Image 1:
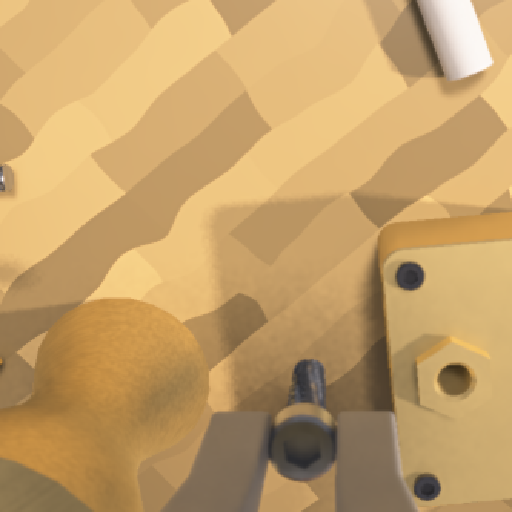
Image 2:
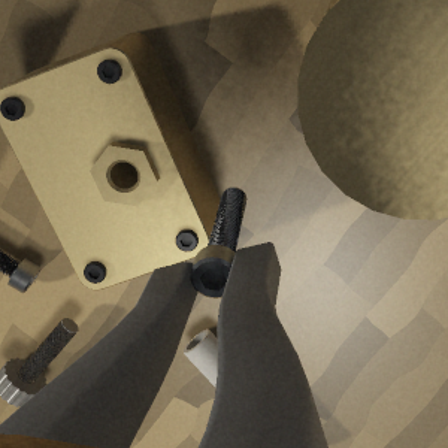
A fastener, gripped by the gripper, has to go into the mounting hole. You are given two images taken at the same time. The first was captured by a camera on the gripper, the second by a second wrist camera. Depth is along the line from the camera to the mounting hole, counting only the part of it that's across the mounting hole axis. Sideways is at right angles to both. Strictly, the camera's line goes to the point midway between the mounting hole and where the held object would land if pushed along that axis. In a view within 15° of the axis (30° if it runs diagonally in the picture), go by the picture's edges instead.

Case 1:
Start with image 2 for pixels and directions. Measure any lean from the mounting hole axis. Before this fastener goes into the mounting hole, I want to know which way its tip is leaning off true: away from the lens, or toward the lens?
Toward the lens
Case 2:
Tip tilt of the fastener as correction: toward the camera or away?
As correction, the tip should be tilted 6° away from the camera.
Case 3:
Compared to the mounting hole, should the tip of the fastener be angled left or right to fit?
Right.
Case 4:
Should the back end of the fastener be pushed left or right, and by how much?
Left, 4°
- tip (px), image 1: [309, 373]
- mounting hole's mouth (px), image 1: [454, 381]
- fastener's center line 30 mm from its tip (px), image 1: [303, 434]
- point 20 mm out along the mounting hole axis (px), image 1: [470, 427]
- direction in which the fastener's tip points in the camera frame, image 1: [-0.06, -0.13, 0.99]
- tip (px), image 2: [234, 198]
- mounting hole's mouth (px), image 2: [123, 176]
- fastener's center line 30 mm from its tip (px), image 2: [217, 264]
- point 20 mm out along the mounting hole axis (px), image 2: [101, 203]
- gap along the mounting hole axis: 14.6 mm
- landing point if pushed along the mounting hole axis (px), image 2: [241, 178]
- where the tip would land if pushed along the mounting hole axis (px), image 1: [312, 344]
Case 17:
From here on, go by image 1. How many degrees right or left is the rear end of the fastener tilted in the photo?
2° right.
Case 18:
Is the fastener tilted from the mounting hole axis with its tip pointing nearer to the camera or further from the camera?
further
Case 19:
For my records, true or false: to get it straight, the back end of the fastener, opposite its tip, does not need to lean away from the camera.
False
